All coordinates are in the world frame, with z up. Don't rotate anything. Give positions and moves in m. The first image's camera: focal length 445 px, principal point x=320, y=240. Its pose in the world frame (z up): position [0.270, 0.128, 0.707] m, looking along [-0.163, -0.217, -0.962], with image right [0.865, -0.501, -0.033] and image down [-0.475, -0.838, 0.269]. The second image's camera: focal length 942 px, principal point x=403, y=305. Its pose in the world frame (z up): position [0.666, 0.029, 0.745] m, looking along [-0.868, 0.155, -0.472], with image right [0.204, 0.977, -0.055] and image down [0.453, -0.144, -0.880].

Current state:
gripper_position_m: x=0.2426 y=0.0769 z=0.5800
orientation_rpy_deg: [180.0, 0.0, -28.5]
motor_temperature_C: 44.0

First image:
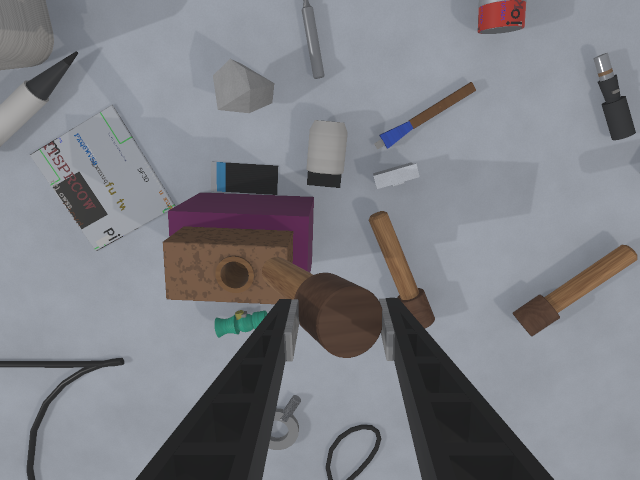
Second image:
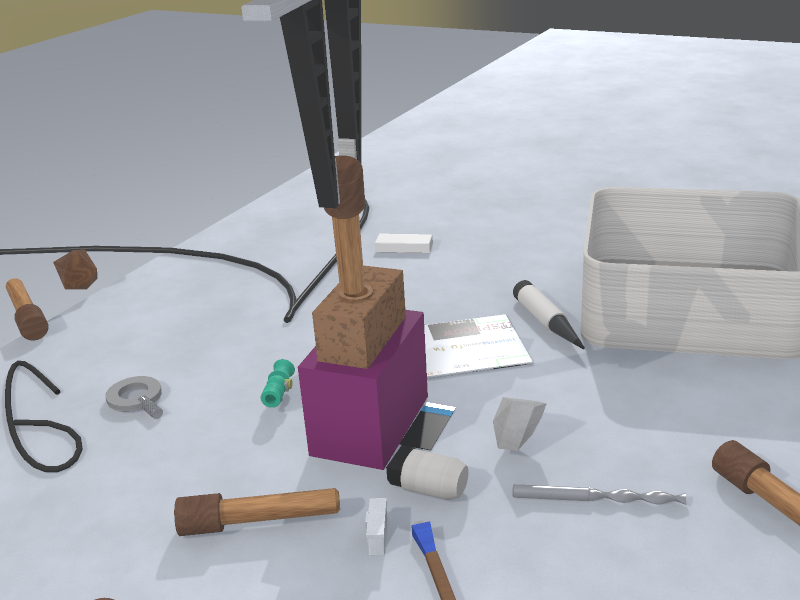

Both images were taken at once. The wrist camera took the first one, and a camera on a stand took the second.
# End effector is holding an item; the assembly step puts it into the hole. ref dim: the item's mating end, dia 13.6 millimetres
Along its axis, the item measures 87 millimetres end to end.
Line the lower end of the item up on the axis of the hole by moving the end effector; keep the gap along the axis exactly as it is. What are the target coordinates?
x=0.2191 y=0.0815 z=0.5800
